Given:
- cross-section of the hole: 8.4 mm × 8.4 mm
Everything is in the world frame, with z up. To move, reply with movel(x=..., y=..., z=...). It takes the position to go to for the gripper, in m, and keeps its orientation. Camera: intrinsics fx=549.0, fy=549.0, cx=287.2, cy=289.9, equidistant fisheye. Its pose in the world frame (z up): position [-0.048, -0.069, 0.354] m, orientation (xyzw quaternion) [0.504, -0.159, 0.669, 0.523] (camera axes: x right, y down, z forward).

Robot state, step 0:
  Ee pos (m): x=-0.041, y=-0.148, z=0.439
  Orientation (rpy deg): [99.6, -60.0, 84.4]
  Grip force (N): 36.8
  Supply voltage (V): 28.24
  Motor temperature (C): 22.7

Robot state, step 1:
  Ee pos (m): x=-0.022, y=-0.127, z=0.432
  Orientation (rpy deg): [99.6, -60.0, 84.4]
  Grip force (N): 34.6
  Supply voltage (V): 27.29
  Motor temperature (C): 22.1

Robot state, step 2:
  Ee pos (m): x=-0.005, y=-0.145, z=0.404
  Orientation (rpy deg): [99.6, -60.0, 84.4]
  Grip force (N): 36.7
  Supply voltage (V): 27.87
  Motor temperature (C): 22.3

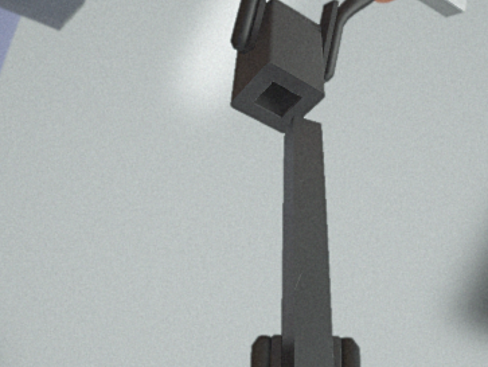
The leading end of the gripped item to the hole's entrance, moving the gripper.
movel(x=0.000, y=-0.144, z=0.396)
